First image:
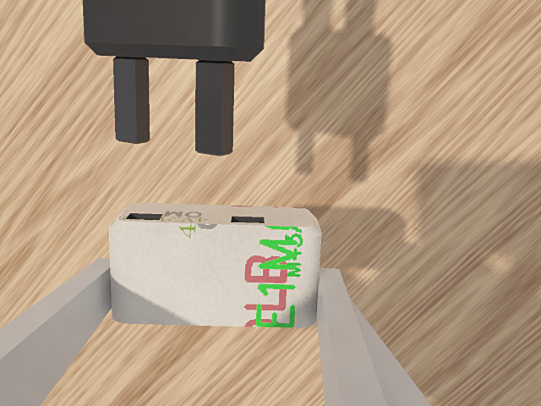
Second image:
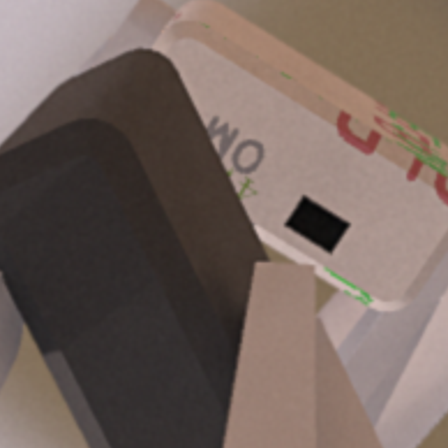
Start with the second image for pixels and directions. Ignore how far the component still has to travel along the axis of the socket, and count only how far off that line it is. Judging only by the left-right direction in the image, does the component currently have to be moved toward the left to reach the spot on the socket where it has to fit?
No
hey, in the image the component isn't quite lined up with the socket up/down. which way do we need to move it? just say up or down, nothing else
down
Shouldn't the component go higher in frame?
No
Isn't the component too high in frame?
Yes
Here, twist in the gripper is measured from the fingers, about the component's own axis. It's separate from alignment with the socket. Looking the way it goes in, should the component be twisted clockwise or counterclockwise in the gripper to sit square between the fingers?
It should be twisted clockwise in the gripper.
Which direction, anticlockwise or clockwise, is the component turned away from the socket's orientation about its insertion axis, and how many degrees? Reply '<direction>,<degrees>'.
clockwise,33
